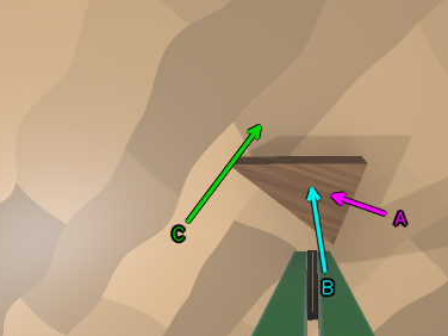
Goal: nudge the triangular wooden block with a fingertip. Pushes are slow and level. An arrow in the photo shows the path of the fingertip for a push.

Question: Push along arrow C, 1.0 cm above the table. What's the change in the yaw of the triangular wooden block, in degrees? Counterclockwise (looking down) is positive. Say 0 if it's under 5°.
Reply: -41
